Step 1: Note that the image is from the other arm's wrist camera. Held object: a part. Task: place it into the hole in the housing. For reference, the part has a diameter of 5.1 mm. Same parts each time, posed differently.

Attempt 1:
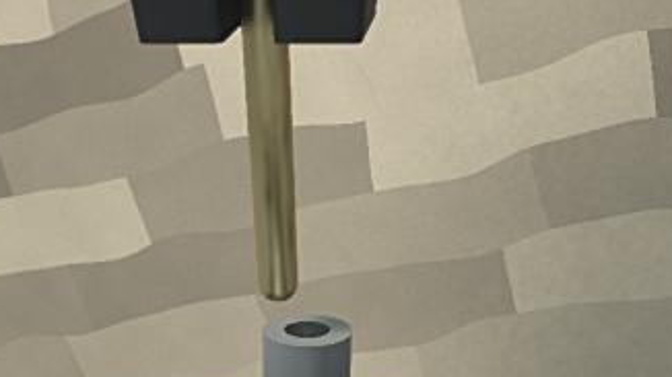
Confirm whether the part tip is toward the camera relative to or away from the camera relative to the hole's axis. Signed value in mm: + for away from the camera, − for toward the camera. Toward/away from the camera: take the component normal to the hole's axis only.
-0.4
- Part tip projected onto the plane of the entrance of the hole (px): (278, 330)

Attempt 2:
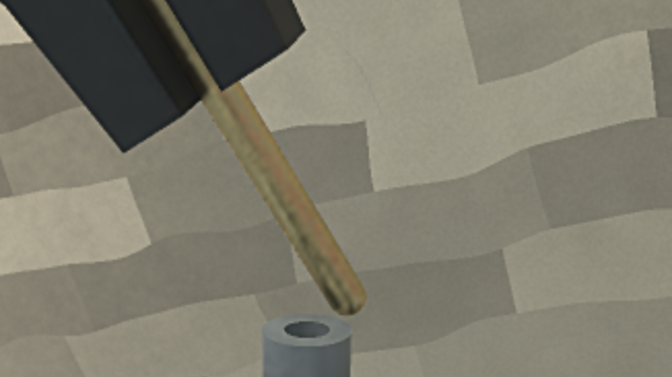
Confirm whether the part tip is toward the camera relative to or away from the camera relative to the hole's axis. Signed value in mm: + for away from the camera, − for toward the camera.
3.7
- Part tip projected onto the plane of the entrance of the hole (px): (356, 320)

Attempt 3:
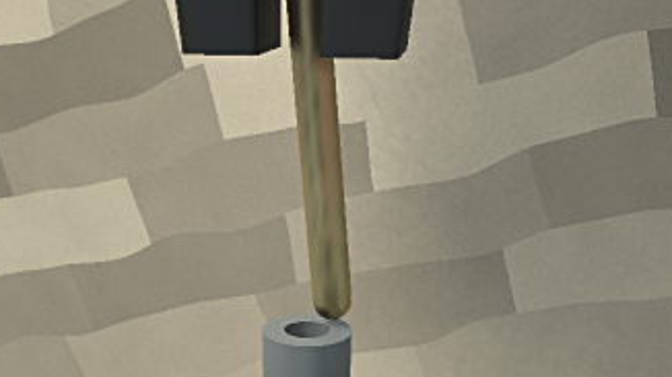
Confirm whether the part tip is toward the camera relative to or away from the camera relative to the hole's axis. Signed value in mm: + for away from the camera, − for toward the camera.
2.3
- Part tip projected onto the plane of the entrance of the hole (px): (333, 323)

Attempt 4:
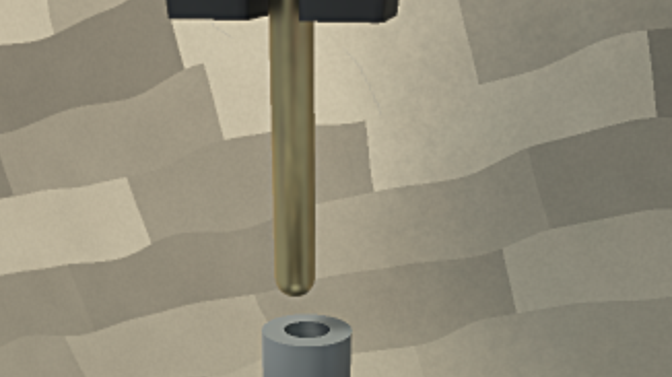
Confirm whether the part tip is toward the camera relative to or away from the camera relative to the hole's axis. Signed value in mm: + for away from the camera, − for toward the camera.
0.0
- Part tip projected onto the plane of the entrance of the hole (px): (295, 329)
